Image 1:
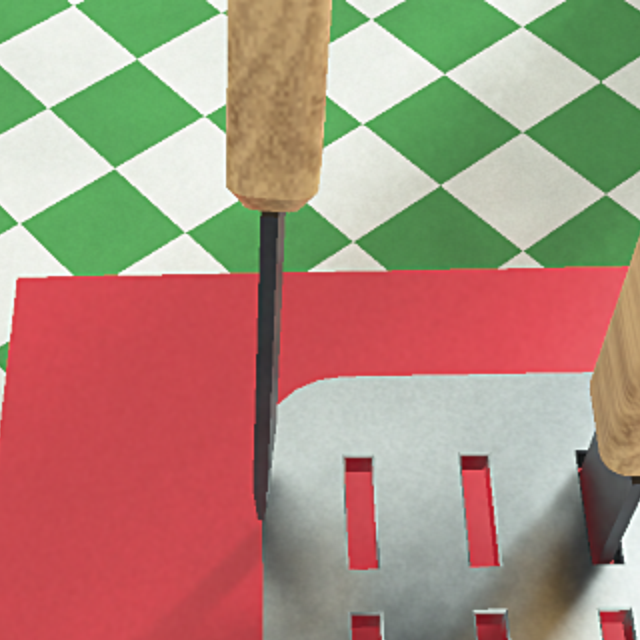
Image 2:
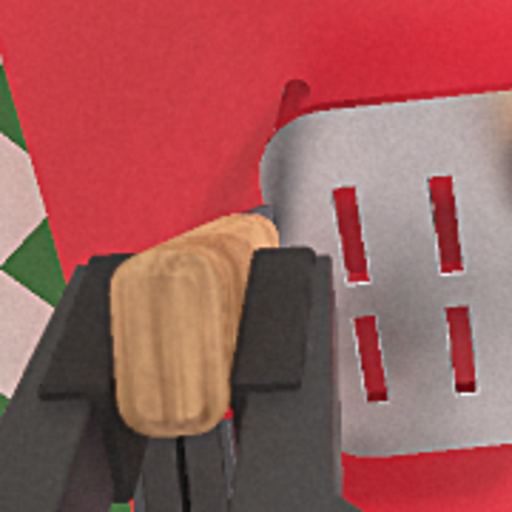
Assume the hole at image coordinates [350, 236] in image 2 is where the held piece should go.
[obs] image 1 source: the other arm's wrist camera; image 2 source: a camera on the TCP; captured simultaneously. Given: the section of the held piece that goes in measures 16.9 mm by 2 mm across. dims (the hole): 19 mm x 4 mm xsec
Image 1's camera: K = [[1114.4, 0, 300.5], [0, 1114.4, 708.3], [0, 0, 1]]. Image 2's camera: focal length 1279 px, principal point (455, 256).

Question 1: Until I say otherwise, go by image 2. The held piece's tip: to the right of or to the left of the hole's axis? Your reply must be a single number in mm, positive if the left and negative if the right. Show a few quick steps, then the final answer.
Tip at (272, 250), hole at (350, 236)
Gap along the axis ≈ 1.6 mm
Pushed straight in, it lands at (273, 245)
Its miss has a component of 75.5 px to the left
Scale that way ≈ 5.68 px/mm
Offset = 75.5 / 5.68 = 13.3 mm
So: 13.3
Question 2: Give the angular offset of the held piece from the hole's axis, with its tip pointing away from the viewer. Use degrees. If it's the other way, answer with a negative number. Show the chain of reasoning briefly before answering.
Tip at (272, 250)
50 mm back along its center line: (239, 280)
If it were straight, that would be at (238, 416)
The difference has a component of 118.8 px toward the viewer
At about 6.03 px/mm, that's 118.8 / 6.03 = 19.7 mm
Its back end leans asin(19.7 / 50) = 23° that way, so its tip points away from the viewer
So: 23
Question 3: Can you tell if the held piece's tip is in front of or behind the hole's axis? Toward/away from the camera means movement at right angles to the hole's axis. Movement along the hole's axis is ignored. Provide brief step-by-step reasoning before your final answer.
Image 2: tip at (272, 250), hole at (350, 236)
Image 1: tip at (263, 506), hole at (360, 510)
Let g be the gap along the axis, d the offset away from image 2's camera, and s the offset to the right in image 2
s ≈ -13.3 mm
In image 2 it looks 3.6 mm out along the axis: 0.46 g + 0.88 d + 0.06 s = 3.6
In image 1 it looks -0.4 mm out along the axis: 0.56 g - 0.81 d - 0.15 s = -0.4
Solving: g = 1.7 mm, d = 4.1 mm
So: Behind
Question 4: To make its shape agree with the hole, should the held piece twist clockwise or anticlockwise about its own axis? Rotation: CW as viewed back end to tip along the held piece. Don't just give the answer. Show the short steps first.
Across its tip, its midline runs from (271, 229) to (273, 270)
Matched to the hole, that would run from (269, 229) to (275, 270)
So it's rolled about 5° clockwise
So: Anticlockwise
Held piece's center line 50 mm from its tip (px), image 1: (277, 120)
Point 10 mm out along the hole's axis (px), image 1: (364, 467)
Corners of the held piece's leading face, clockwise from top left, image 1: (261, 492), (268, 492), (264, 520), (257, 520)
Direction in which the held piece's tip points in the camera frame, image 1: [-0.05, 0.73, 0.68]
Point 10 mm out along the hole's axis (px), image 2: (348, 263)
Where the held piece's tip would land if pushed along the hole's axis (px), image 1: (263, 512)
